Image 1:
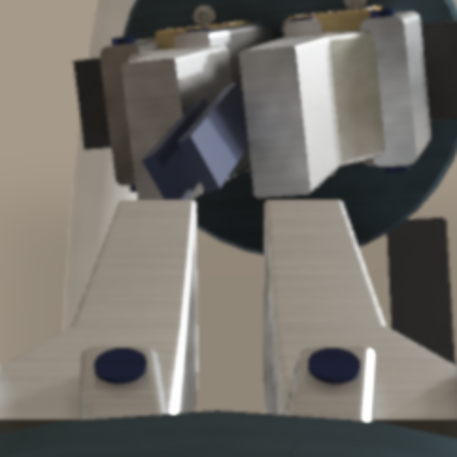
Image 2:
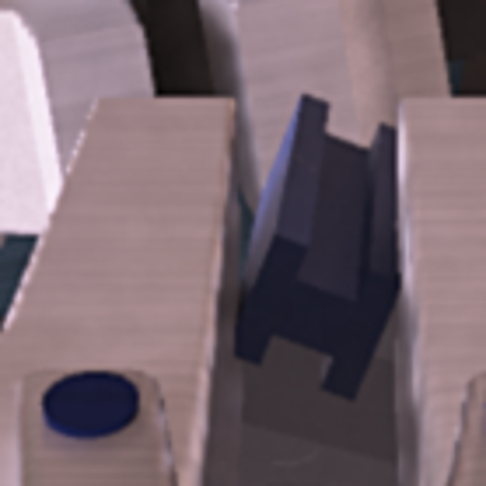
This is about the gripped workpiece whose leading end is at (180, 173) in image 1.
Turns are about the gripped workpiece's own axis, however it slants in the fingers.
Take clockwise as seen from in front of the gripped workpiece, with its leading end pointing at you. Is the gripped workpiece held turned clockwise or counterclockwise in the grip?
counterclockwise

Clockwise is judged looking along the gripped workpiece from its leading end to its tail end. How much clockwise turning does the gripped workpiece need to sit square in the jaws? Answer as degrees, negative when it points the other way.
+21
